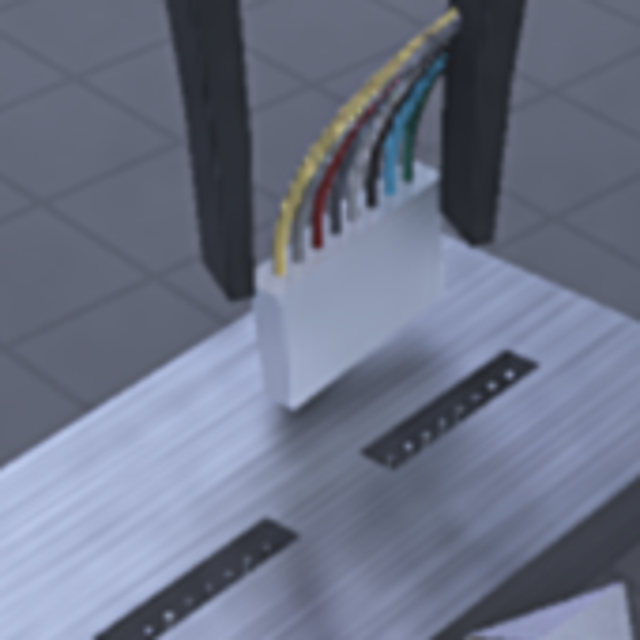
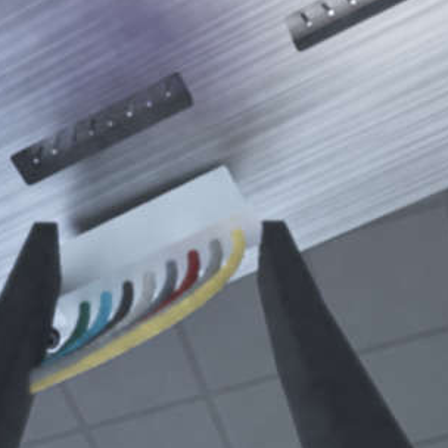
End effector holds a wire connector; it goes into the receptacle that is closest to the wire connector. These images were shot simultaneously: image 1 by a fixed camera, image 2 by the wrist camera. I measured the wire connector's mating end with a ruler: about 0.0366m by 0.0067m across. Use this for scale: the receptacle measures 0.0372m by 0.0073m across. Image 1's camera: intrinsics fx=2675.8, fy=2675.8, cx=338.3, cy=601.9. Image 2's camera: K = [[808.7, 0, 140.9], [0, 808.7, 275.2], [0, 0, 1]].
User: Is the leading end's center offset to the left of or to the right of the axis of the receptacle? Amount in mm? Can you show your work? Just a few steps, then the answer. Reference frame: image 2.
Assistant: Leading end at (147, 219), receptacle at (100, 130)
Gap along the axis ≈ 3.8 mm
Pushed straight in, it lands at (147, 211)
Its miss has a component of 54.7 px right
Scale that way ≈ 5.05 px/mm
Offset = 54.7 / 5.05 = 10.8 mm
=> 10.8 mm right
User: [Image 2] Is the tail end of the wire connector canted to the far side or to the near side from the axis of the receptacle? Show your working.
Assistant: If it were straight, the wire connector would be seen about 25° from end-on
It's seen about 23° from end-on
Its tail end leans 25 - 23 = 2° to the near side, so its leading end points to the far side
=> near side
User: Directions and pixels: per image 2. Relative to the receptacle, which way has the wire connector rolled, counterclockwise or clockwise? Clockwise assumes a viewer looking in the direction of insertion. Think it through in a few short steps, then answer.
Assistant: Across its leading end, its midline runs from (66, 258) to (231, 178)
Matched to the receptacle, that would run from (67, 260) to (230, 176)
So it's rolled about 2° clockwise
=> clockwise
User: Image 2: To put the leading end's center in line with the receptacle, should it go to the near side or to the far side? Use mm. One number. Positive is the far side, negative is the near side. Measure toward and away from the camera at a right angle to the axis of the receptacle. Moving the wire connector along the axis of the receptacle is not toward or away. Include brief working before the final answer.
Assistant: Image 2: leading end at (147, 219), receptacle at (100, 130)
Image 1: leading end at (356, 343), receptacle at (451, 407)
Let g be the gap along the axis, d the offset away from image 2's camera, and s the offset to the right in image 2
s ≈ 10.8 mm
In image 2 it looks 15.2 mm out along the axis: 0.33 g + 0.94 d - 0.1 s = 15.2
In image 1 it looks 9.8 mm out along the axis: 0.81 g + 0.55 d - 0.19 s = 9.8
Solving: g = 3.8 mm, d = 16.0 mm
=> -16.0
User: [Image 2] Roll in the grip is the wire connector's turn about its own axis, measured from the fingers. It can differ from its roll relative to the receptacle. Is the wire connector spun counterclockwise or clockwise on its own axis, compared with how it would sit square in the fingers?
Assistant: counterclockwise
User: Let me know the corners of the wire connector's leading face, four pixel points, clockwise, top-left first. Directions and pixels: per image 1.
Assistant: (262, 394), (415, 278), (447, 293), (293, 411)
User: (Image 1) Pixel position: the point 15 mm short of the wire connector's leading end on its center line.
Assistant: (348, 267)
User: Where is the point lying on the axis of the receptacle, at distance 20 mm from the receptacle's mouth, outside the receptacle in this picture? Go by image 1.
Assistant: (455, 300)
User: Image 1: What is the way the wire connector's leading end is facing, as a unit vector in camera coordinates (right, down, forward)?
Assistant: [0.08, 0.72, 0.69]
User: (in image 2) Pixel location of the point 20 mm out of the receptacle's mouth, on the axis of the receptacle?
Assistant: (93, 169)
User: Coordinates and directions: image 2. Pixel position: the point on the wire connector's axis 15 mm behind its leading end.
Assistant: (155, 250)
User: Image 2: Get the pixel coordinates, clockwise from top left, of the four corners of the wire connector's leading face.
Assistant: (58, 245), (224, 164), (237, 192), (74, 271)
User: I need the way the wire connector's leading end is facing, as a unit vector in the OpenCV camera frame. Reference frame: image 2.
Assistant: [-0.09, -0.45, 0.89]
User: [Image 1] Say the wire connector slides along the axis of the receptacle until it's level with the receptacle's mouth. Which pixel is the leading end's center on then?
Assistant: (356, 363)
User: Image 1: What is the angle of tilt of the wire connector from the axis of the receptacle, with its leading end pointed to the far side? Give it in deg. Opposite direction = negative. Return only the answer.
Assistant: 5
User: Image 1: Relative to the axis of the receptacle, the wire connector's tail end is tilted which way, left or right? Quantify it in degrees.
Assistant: 5° left
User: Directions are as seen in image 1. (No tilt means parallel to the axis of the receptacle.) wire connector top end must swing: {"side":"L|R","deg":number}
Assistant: {"side":"R","deg":5}
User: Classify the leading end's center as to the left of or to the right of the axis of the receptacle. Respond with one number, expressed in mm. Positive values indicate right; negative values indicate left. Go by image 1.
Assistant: -15.2
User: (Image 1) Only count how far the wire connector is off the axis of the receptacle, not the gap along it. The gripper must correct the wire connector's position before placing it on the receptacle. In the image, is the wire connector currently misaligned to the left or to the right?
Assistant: To the left
